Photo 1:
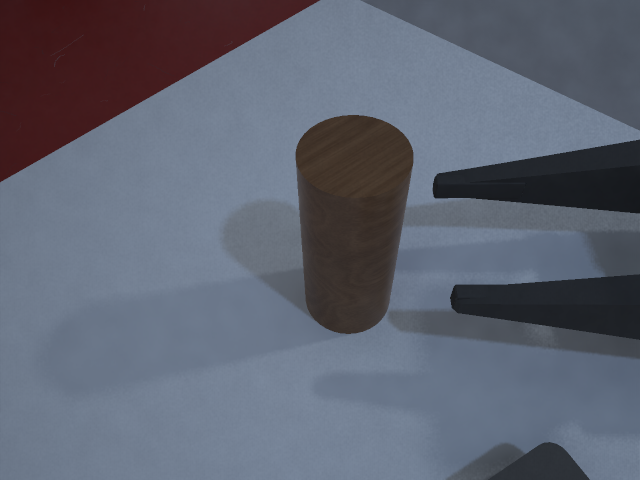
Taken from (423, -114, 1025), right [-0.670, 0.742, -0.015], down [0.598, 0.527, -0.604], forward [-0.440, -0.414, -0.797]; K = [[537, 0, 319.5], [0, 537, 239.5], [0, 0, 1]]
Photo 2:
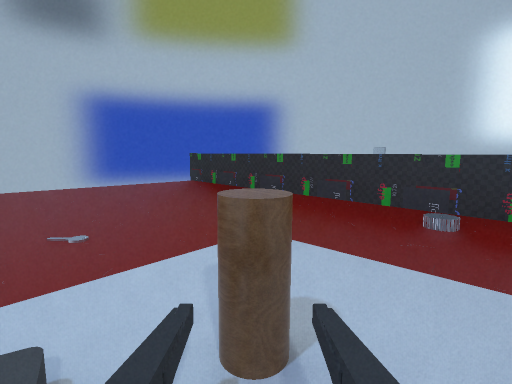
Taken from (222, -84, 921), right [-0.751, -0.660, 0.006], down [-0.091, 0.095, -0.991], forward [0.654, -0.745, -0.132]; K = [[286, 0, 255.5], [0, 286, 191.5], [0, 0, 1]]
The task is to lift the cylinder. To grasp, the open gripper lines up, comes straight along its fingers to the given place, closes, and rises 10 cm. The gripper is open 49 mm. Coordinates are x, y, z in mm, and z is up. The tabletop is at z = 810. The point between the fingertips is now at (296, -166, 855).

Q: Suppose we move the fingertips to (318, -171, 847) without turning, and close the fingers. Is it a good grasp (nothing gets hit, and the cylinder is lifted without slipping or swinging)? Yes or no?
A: No

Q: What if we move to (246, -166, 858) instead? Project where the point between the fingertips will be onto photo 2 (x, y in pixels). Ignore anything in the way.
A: (377, 367)

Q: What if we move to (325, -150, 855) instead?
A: (179, 303)

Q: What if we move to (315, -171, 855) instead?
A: (229, 294)
